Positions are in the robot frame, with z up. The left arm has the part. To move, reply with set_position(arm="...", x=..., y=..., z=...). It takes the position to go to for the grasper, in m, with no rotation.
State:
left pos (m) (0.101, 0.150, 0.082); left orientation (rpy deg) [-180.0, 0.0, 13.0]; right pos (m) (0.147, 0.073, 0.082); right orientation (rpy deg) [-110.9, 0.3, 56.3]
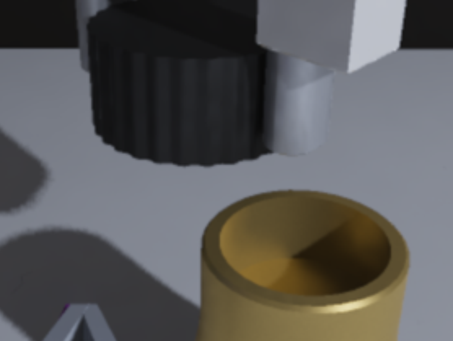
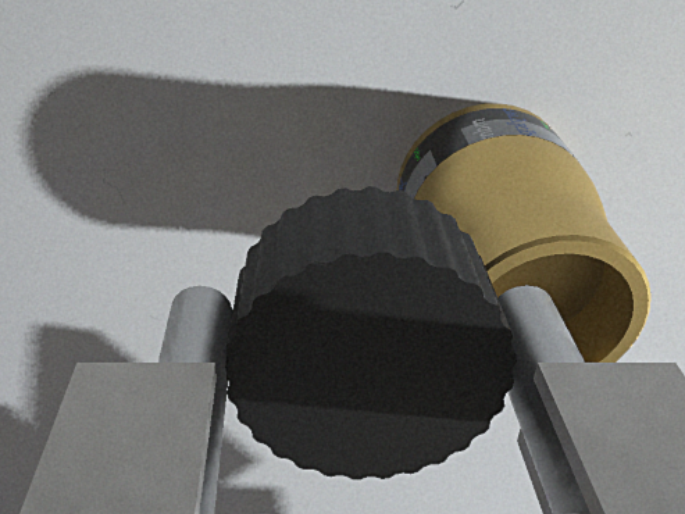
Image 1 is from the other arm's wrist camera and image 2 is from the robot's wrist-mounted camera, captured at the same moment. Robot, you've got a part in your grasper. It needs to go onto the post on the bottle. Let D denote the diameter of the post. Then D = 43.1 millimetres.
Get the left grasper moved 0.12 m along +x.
set_position(arm="left", x=0.221, y=0.150, z=0.082)

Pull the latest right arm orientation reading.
[-110.9, 0.3, 56.3]

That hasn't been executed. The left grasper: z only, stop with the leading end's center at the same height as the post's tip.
set_position(arm="left", x=0.101, y=0.150, z=0.073)
